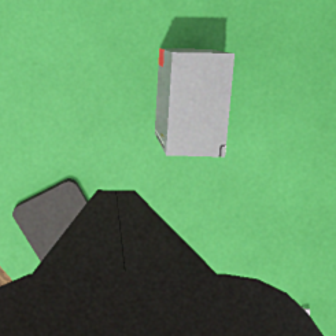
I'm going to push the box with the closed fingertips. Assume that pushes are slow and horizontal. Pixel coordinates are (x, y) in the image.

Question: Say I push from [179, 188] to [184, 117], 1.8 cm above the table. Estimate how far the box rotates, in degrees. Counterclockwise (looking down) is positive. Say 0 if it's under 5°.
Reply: 0
